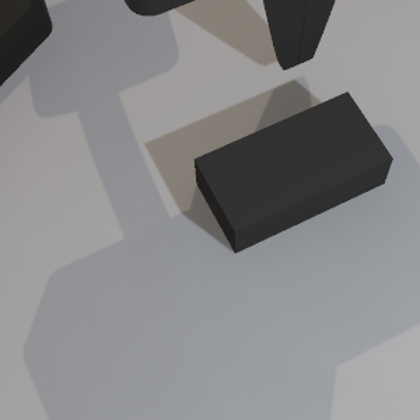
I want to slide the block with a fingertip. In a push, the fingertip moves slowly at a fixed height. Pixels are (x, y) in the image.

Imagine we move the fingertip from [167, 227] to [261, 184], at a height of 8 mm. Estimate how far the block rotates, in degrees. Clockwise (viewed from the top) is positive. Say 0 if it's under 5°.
0
